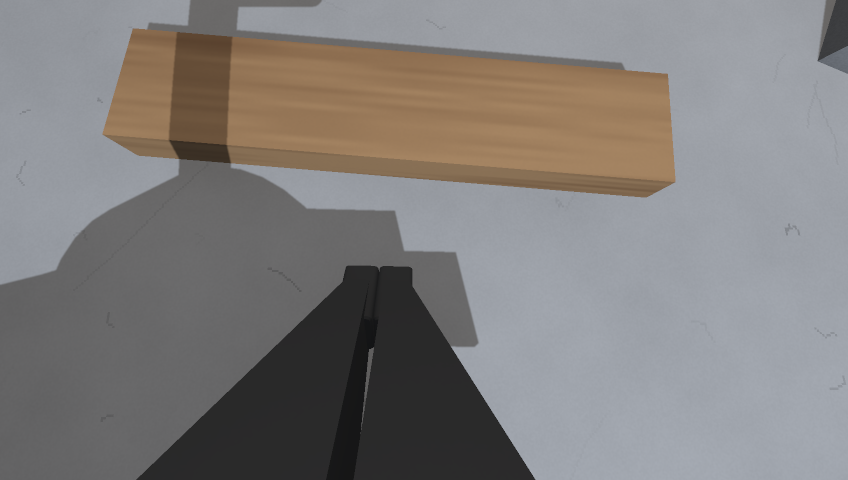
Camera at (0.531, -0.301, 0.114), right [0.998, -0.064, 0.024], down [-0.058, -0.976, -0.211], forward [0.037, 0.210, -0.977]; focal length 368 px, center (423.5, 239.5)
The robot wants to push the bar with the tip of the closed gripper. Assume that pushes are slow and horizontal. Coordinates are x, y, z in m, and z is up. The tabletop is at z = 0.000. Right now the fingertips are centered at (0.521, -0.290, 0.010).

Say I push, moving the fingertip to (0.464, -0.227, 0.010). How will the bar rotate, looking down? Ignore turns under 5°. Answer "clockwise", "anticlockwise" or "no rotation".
clockwise

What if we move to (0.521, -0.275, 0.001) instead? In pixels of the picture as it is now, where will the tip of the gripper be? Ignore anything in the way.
(380, 236)
